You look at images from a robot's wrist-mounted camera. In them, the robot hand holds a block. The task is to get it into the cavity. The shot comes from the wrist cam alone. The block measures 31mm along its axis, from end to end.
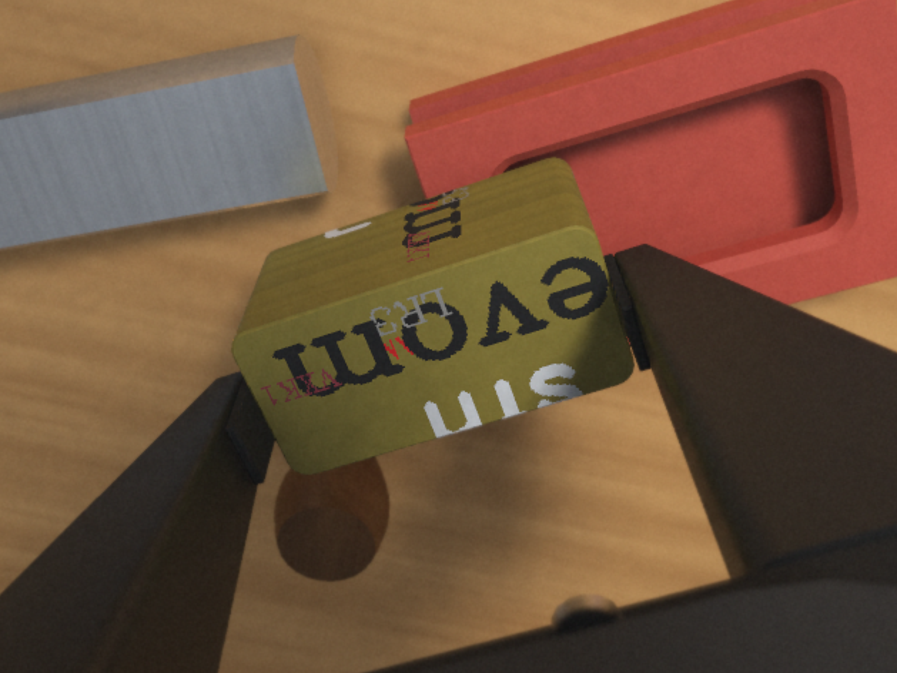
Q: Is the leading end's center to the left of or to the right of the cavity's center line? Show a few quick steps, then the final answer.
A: Leading end at (434, 272), cavity at (672, 202)
Gap along the axis ≈ 10.2 mm
Pushed straight in, it lands at (435, 247)
Its miss has a component of 241.2 px to the left
Scale that way ≈ 5.62 px/mm
Offset = 241.2 / 5.62 = 42.9 mm
=> left
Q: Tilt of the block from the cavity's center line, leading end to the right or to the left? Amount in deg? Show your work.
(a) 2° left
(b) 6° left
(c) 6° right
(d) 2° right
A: Leading end at (434, 272)
30 mm back along its center line: (433, 355)
If it were straight, that would be at (428, 363)
The difference has a component of 6.5 px to the right
At about 6.72 px/mm, that's 6.5 / 6.72 = 1.0 mm
Its back end leans asin(1.0 / 30) = 2° that way, so its leading end points to the left
=> a
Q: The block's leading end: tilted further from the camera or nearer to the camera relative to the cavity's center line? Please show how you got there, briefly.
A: Leading end at (434, 272)
30 mm back along its center line: (433, 355)
If it were straight, that would be at (428, 363)
The difference has a component of 6.7 px nearer to the camera
At about 5.88 px/mm, that's 6.7 / 5.88 = 1.1 mm
Its back end leans asin(1.1 / 30) = 2° that way, so its leading end points further from the camera
=> further
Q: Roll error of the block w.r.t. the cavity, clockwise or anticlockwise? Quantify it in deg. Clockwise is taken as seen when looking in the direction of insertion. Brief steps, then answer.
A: Across its leading end, its midline runs from (290, 318) to (585, 224)
Matched to the cavity, that would run from (289, 315) to (586, 228)
So it's rolled about 2° anticlockwise
=> 2° anticlockwise
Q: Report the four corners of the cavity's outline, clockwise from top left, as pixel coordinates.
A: (492, 173), (830, 74), (849, 230), (535, 313)
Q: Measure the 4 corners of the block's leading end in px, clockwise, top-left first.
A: (261, 255), (564, 154), (605, 289), (318, 378)
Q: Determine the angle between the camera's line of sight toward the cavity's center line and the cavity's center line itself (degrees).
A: 25
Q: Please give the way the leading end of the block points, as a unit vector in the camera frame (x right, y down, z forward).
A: [0.00, -0.47, 0.88]
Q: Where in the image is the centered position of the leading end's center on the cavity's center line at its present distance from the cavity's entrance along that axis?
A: (683, 225)
